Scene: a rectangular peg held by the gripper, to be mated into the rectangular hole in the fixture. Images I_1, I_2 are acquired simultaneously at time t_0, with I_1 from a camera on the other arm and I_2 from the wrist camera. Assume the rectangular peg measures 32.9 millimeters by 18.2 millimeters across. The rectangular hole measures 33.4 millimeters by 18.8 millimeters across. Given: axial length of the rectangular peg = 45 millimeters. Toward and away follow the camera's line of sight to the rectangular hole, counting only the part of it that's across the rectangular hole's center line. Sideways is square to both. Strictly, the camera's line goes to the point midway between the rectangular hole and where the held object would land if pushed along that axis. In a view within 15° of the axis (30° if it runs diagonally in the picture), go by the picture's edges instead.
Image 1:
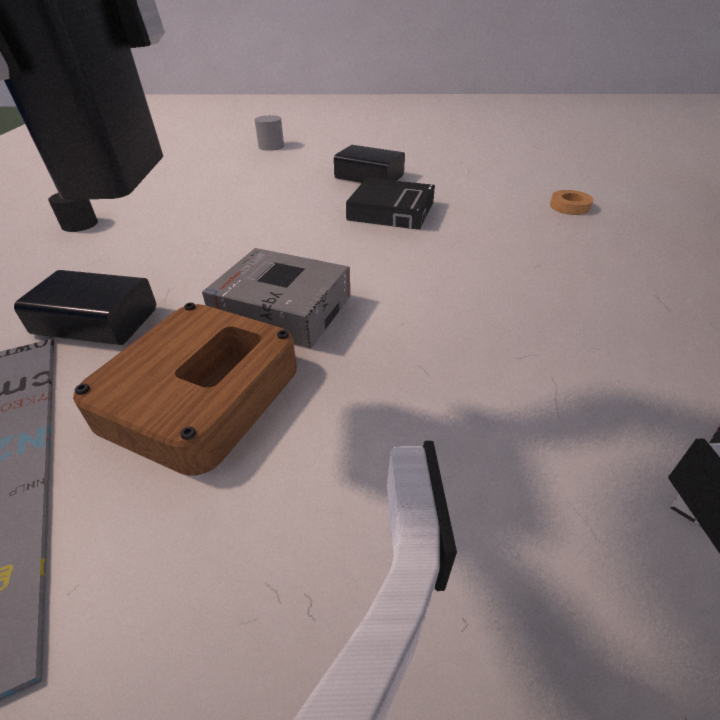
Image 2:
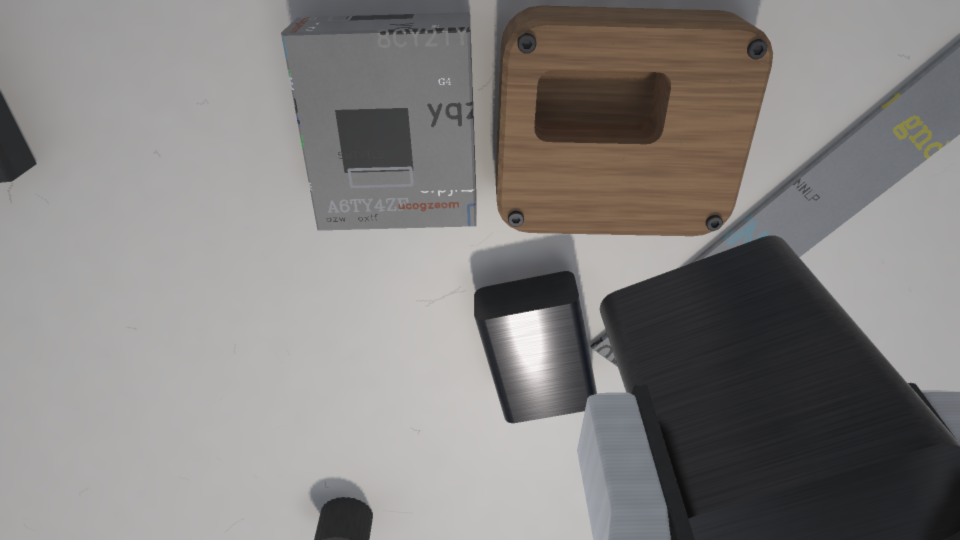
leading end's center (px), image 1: (116, 174)
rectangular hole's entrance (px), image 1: (220, 354)
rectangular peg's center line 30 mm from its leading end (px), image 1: (66, 46)
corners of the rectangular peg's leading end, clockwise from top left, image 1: (55, 200), (107, 154), (166, 153), (126, 198)
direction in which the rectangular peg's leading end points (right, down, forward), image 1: [0.03, 0.73, 0.68]
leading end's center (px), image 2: (698, 304)
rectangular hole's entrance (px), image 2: (601, 108)
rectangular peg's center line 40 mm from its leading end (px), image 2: (802, 492)
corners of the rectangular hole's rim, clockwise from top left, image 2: (538, 69), (673, 72), (660, 144), (533, 141)
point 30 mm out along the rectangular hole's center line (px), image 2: (624, 154)
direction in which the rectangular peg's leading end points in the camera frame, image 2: [-0.04, -0.54, 0.84]
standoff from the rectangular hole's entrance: 68 mm
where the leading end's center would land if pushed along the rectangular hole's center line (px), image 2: (624, 154)
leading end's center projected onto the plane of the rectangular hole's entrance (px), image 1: (181, 358)

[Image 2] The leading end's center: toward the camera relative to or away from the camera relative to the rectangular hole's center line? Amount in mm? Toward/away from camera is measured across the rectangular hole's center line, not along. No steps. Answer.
away, 14 mm

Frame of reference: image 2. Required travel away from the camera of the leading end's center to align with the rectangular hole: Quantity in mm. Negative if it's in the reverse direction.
-14

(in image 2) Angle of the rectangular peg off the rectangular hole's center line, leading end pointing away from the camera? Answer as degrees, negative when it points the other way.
-1

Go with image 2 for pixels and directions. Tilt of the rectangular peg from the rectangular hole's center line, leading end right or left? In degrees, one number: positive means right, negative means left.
-2

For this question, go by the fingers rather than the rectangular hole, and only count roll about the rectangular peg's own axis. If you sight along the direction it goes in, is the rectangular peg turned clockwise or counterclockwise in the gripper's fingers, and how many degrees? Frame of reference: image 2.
Counterclockwise, 25 degrees

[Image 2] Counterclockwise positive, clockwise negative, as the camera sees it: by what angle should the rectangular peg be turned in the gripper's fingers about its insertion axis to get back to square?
-25°

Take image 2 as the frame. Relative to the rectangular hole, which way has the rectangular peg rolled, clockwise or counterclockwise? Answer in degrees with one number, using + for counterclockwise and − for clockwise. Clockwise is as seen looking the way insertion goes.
+25

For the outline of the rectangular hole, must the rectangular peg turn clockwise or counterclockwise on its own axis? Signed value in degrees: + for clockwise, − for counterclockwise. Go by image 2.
+25

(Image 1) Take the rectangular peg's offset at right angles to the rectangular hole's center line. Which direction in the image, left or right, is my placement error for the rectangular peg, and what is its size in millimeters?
Left, 14 mm

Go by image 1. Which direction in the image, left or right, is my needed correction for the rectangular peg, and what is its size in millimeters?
Right, 14 mm
